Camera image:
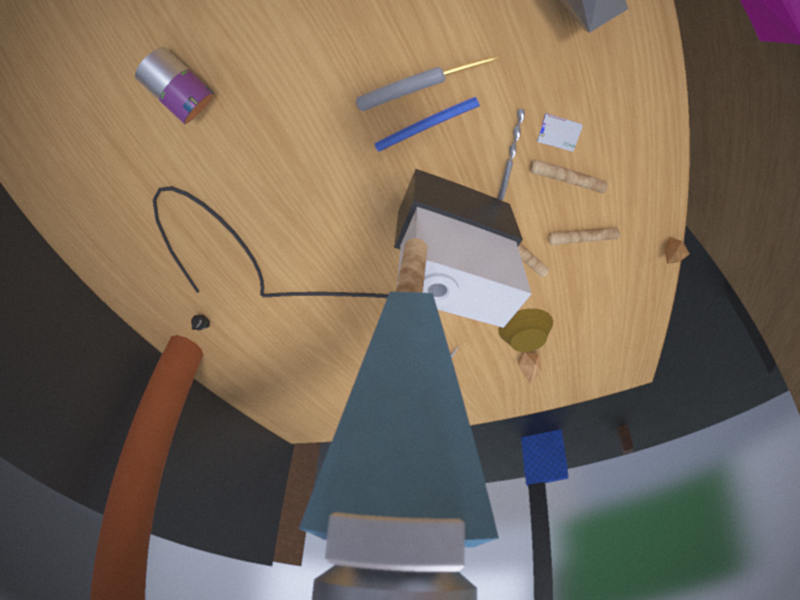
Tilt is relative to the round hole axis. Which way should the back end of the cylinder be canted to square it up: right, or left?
It should be canted right.
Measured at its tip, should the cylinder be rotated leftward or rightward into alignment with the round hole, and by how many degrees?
Leftward, 3°
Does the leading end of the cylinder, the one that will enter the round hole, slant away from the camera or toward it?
away
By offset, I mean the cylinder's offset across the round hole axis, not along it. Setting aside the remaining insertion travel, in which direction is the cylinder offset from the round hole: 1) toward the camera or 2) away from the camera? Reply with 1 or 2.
1
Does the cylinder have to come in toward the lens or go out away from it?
out
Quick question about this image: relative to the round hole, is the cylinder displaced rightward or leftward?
It's displaced leftward.
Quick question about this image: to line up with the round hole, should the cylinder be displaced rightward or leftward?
It should be displaced rightward.
